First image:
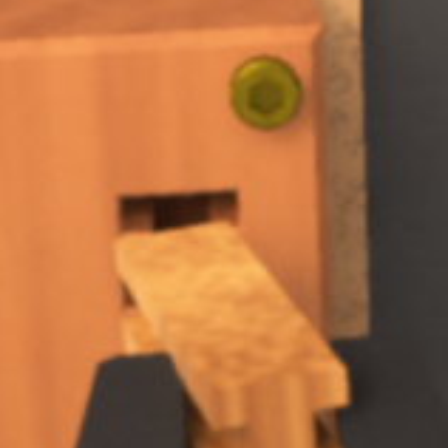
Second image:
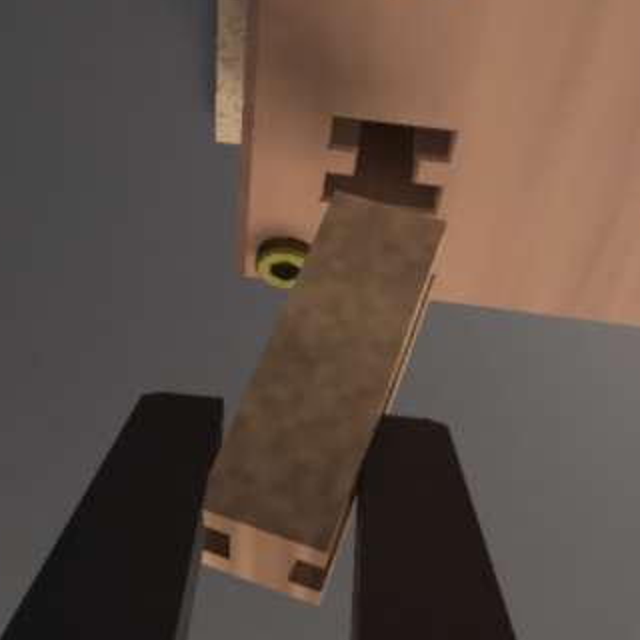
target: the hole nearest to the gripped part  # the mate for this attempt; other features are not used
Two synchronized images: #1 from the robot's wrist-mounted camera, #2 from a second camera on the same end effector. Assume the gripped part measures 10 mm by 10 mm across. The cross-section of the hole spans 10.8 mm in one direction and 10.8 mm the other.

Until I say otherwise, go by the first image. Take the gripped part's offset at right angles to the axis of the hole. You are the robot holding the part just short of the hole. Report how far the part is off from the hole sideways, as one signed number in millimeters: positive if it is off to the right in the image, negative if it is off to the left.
-1 mm
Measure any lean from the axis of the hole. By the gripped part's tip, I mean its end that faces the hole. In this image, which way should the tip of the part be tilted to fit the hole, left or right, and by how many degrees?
Right, 13 degrees
